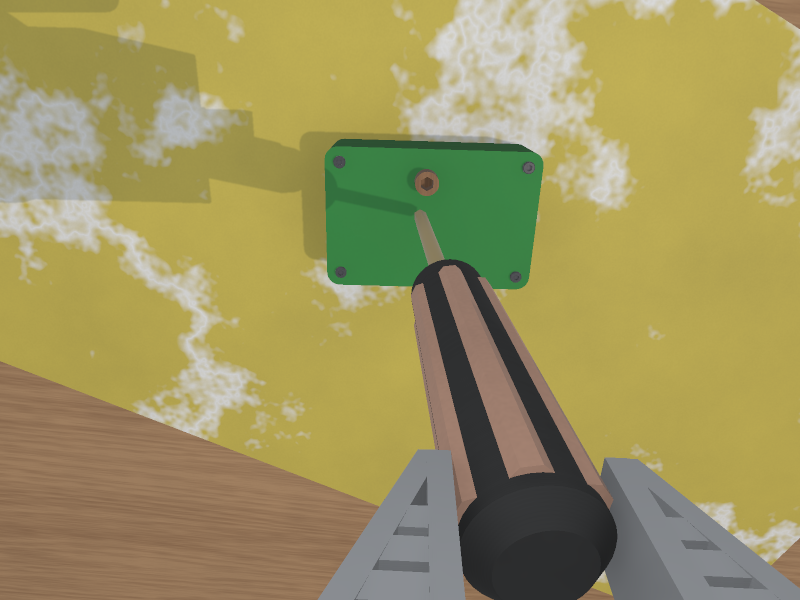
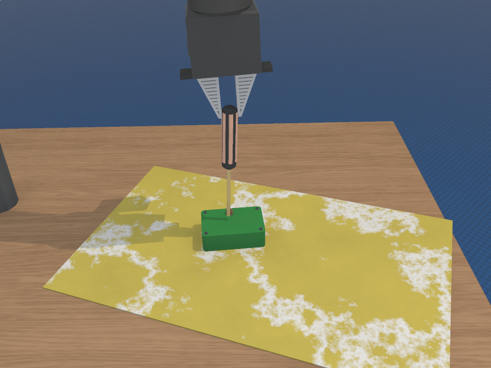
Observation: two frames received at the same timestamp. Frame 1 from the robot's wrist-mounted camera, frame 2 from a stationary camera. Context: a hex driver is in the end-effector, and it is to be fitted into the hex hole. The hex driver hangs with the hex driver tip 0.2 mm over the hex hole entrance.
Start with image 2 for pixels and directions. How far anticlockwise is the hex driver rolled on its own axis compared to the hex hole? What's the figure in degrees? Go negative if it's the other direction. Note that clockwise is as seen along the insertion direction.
0
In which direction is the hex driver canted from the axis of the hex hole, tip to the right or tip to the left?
left
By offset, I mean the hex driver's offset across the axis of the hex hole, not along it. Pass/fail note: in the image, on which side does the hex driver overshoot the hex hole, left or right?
Left
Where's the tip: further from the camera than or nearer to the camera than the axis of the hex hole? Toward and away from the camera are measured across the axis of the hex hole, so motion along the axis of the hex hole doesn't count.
nearer
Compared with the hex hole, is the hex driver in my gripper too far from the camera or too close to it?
It's too close to the camera.
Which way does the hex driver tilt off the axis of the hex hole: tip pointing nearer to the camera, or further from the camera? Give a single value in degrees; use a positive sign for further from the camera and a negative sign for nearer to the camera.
0
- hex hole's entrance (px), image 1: [427, 183]
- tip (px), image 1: [420, 215]
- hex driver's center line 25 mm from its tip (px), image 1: [426, 233]
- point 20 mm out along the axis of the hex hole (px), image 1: [429, 195]
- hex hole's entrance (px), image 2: [229, 210]
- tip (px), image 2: [228, 215]
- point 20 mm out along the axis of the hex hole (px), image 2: [228, 198]
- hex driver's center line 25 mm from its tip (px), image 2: [228, 200]
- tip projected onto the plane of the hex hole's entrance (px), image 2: [228, 215]
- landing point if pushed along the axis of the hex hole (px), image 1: [420, 215]
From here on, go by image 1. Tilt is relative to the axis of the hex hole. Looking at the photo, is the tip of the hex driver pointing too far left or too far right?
It's pointing too far left.
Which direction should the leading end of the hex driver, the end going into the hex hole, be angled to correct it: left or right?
right
